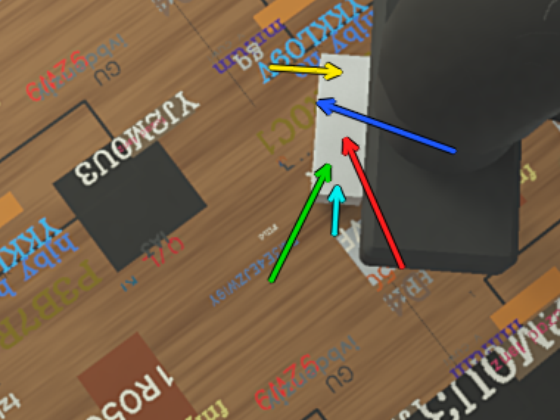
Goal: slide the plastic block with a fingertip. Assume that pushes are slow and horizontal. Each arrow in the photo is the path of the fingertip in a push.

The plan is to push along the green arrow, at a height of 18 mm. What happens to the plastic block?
It slides along with almost no turn.
